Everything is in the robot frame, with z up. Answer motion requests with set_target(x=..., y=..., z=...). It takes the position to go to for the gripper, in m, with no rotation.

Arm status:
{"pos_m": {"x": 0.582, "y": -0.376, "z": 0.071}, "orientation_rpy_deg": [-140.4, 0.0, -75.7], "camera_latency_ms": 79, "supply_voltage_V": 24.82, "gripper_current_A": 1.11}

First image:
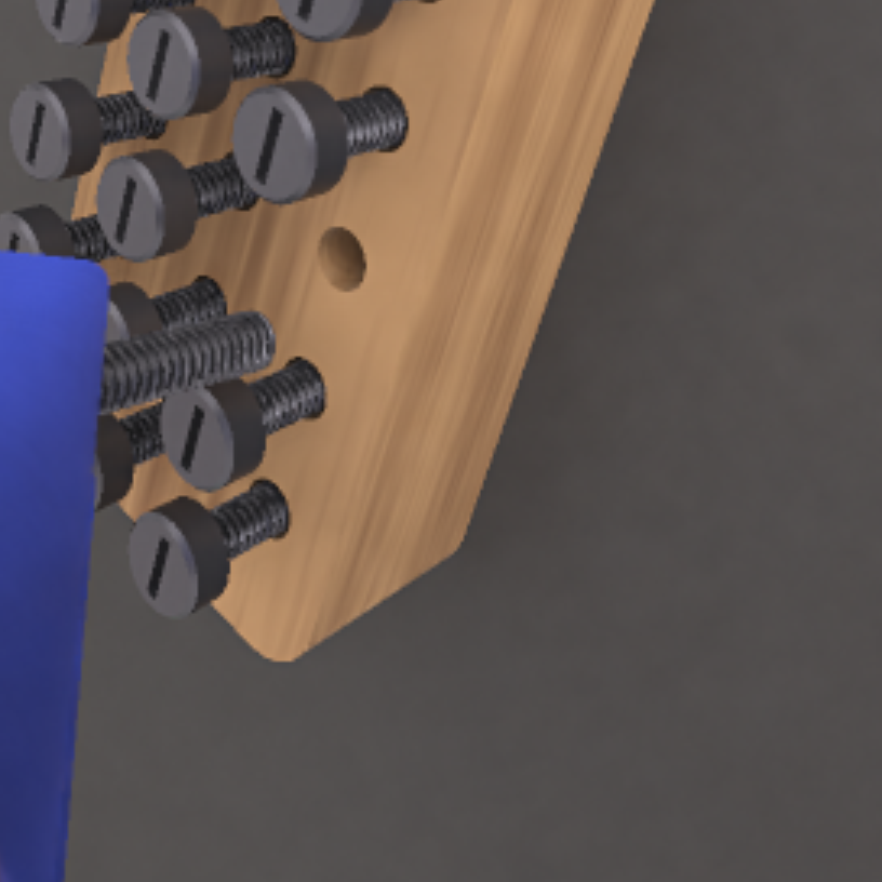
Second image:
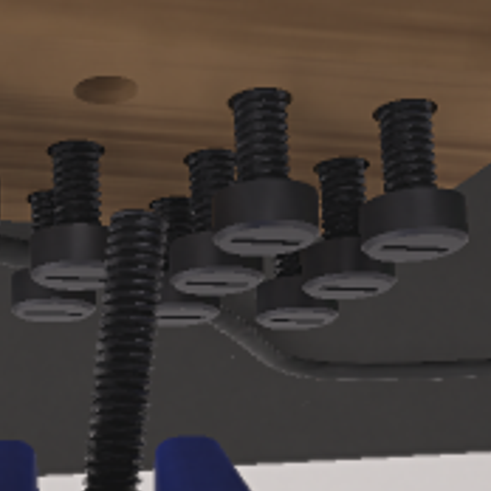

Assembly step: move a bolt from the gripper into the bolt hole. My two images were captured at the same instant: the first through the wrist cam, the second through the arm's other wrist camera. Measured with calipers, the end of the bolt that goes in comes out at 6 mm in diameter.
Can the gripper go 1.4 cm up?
set_target(x=0.582, y=-0.376, z=0.085)
